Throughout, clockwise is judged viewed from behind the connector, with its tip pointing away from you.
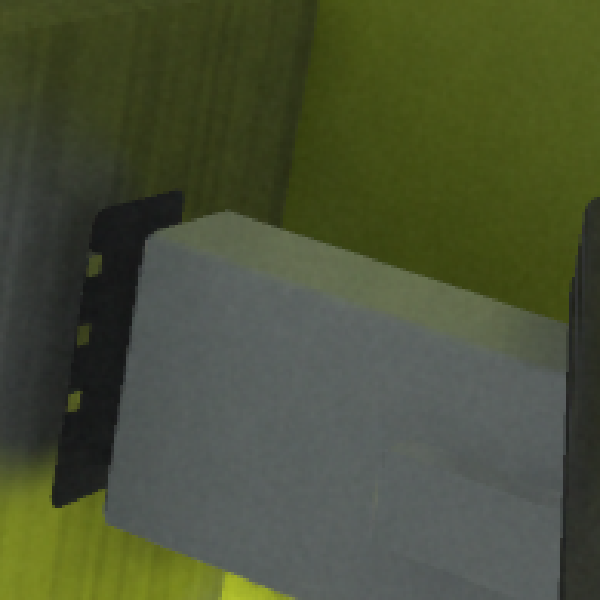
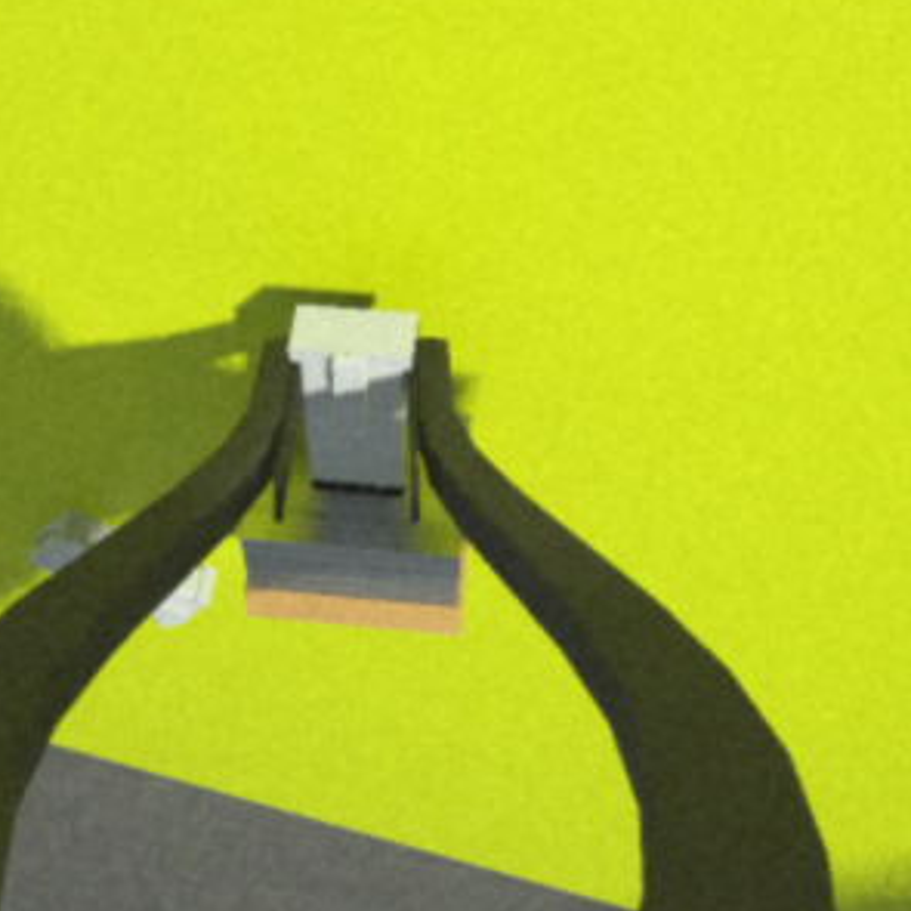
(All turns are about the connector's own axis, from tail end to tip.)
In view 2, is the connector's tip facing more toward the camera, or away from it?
Away
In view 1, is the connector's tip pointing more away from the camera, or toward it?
Away
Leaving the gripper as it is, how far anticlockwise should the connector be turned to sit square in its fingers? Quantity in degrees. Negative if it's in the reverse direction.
+6
